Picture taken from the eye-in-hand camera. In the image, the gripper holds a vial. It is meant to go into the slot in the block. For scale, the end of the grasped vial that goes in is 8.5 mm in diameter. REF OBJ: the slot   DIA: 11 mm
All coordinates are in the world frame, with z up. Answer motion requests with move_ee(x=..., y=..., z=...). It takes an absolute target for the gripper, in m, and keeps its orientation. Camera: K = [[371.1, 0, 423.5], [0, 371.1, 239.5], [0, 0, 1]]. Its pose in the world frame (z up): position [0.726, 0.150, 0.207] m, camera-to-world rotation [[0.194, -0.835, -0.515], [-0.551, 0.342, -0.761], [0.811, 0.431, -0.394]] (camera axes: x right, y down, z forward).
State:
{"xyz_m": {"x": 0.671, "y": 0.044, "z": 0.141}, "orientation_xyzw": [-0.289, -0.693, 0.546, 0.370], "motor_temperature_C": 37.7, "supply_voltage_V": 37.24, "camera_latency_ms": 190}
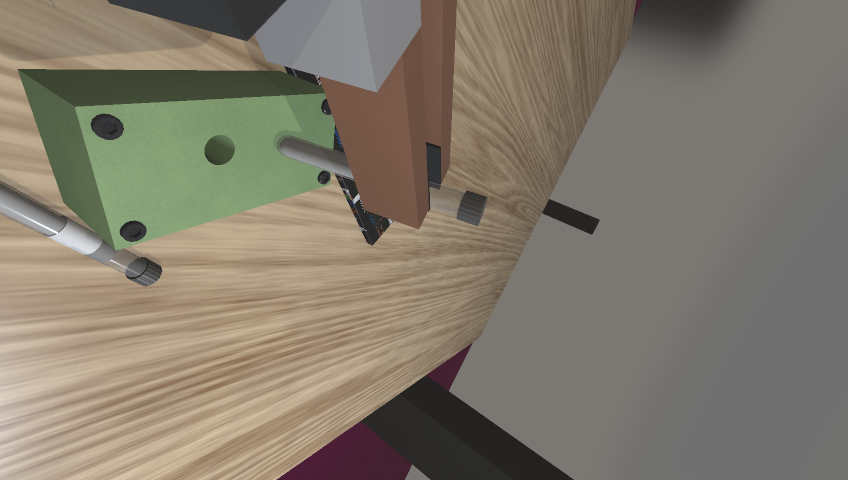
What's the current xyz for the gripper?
{"x": 0.671, "y": 0.044, "z": 0.141}
